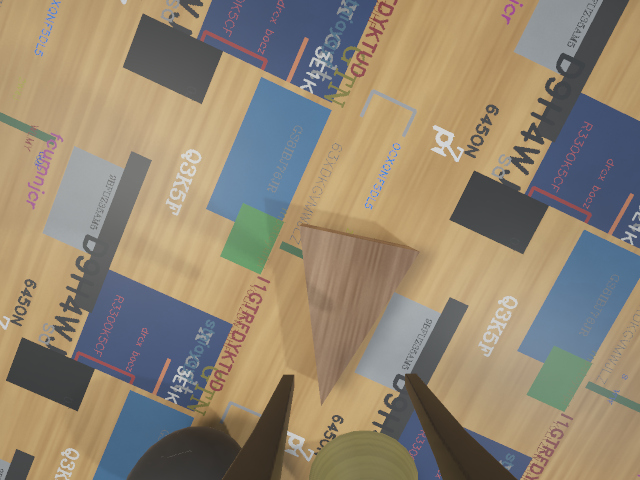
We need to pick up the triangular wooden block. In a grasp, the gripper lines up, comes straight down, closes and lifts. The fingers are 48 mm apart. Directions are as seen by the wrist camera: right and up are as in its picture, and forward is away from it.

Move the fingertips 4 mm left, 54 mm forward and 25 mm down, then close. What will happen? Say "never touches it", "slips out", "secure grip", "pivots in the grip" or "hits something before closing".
secure grip

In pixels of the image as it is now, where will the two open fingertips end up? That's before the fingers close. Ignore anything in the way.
(295, 382) and (375, 382)

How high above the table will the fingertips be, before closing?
11 mm

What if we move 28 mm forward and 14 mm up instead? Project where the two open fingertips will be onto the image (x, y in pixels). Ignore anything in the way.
(298, 330) and (390, 329)

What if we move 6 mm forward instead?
(295, 374) and (401, 373)

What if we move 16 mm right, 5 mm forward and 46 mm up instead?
(330, 272) and (437, 271)

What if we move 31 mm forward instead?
(298, 355) and (389, 354)
